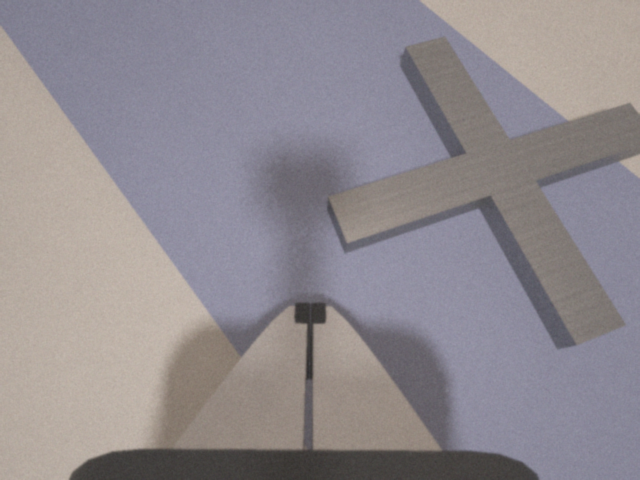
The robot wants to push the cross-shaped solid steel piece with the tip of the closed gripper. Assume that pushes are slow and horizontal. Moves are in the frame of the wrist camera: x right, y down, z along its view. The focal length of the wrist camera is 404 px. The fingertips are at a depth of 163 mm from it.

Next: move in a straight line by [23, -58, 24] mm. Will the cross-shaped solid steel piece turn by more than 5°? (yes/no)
yes

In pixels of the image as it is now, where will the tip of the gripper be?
[361, 178]

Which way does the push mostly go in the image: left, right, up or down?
up
